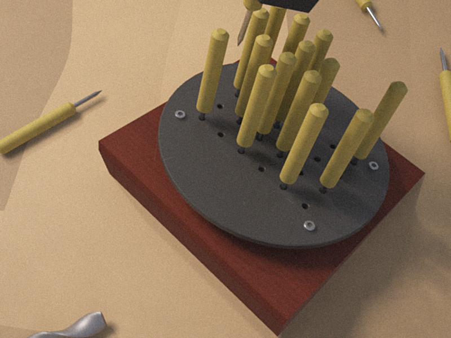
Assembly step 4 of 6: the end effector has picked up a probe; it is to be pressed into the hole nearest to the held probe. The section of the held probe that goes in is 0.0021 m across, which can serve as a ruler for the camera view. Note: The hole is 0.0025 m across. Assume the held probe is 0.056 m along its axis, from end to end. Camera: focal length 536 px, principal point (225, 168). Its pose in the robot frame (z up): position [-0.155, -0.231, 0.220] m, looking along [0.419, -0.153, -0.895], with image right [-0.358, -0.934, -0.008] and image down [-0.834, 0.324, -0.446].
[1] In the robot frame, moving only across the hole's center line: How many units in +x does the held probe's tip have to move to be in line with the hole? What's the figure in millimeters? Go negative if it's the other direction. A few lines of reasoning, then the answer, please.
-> Move right ≈ 2.6 mm, along [-0.55, -0.82, -0.15]
Move away from the camera ≈ -2.2 mm, along [0.83, -0.51, -0.23]
x: 2.6 × -0.55 + -2.2 × 0.83 = -3.3 mm
Answer: -3.3
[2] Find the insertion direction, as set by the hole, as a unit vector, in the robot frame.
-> [-0.12, 0.25, -0.96]
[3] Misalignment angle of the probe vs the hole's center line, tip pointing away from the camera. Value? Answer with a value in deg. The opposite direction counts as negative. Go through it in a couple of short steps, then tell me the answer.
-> If it were straight, the probe would be seen about 52° from end-on
It's seen about 56° from end-on
Its back end leans 56 - 52 = 4° away from the camera, so its tip points towards the camera
Answer: -4
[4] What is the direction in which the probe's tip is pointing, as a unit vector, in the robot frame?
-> [-0.13, 0.34, -0.93]
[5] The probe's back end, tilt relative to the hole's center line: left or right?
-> right
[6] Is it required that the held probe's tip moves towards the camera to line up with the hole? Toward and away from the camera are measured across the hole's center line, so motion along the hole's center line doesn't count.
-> yes
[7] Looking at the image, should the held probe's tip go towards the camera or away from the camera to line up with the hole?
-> towards
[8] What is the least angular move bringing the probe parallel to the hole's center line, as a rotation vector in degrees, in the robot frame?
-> [-5, -1, 0]
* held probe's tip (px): (237, 46)
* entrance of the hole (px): (221, 134)
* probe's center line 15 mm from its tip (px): (250, 9)
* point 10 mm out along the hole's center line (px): (225, 117)
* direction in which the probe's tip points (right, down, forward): [-0.26, 0.63, 0.73]
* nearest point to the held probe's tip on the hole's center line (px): (243, 51)
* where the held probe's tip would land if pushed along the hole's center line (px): (216, 128)
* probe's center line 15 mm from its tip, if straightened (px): (247, 10)
